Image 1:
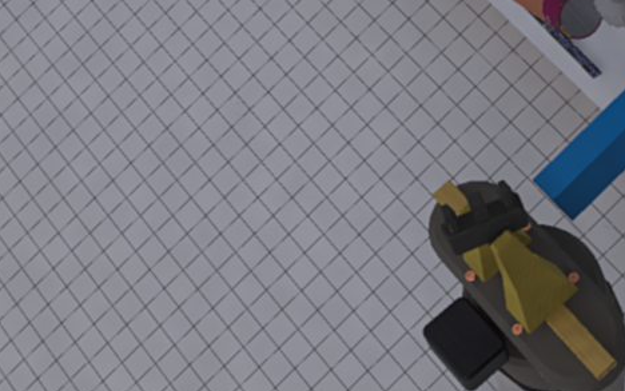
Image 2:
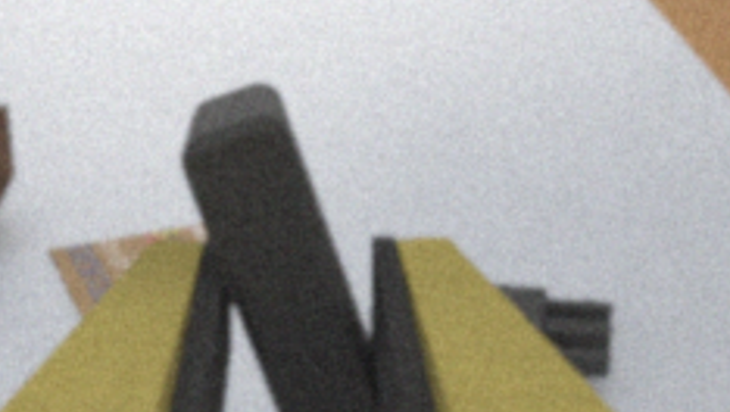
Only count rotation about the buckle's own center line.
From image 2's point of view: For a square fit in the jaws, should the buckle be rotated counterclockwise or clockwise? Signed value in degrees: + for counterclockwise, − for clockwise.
-19
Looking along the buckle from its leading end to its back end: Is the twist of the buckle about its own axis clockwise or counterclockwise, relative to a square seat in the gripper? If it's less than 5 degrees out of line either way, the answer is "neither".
clockwise
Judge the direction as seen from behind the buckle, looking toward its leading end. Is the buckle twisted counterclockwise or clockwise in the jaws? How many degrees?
19 degrees counterclockwise
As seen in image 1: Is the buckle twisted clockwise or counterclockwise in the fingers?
clockwise
